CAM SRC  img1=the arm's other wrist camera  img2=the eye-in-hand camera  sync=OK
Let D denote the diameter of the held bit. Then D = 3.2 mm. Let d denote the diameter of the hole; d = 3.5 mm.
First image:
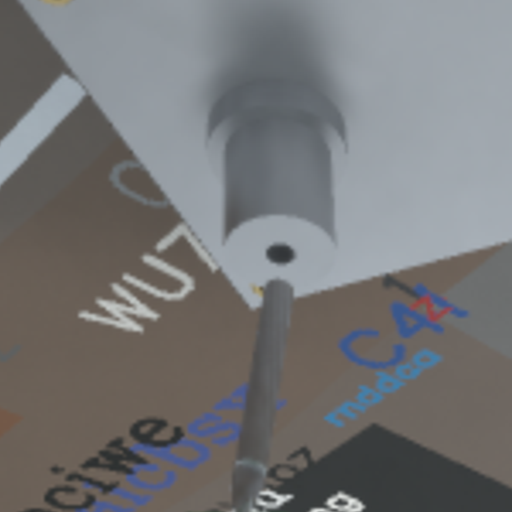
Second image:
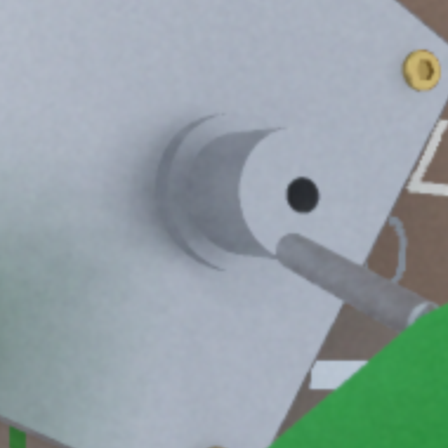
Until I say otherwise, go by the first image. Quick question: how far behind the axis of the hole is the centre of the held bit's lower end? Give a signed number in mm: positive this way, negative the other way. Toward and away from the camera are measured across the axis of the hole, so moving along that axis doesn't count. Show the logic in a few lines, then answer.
The first image: leading end at (279, 287), hole at (280, 254)
The second image: leading end at (291, 250), hole at (302, 195)
Let g be the gap along the axis, d the offset away from the first image's camera, and s the offset to the right in the first image
s ≈ -0.2 mm
In the first image it looks 3.6 mm out along the axis: 0.75 g + 0.66 d = 3.6
In the second image it looks 4.8 mm across the axis (down is positive): -0.58 d - 0.81 s = 4.8
Solving: g = 11.8 mm, d = -8.0 mm
Answer: -8.0

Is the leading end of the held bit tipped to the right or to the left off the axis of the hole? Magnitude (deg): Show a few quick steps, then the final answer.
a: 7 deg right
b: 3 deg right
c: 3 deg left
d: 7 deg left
Leading end at (279, 287)
20 mm back along its center line: (257, 428)
If it were straight, that would be at (283, 441)
The difference has a component of 26.0 px to the left
At about 10.08 px/mm, that's 26.0 / 10.08 = 2.6 mm
Its back end leans asin(2.6 / 20) = 7° that way, so its leading end points to the right
Answer: a

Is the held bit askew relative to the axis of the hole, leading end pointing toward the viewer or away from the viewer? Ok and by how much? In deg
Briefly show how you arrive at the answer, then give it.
If it were straight, the held bit would be seen about 50° from end-on
It's seen about 45° from end-on
Its back end leans 50 - 45 = 5° toward the viewer, so its leading end points away from the viewer
Answer: away, 5 deg
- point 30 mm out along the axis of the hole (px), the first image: (286, 469)
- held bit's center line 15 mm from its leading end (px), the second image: (365, 290)
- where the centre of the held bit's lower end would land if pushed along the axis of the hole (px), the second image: (243, 244)
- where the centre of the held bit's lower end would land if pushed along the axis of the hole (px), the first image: (277, 206)

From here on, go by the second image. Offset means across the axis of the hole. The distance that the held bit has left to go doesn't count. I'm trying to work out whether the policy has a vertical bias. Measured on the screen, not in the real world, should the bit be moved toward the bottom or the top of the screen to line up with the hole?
Top
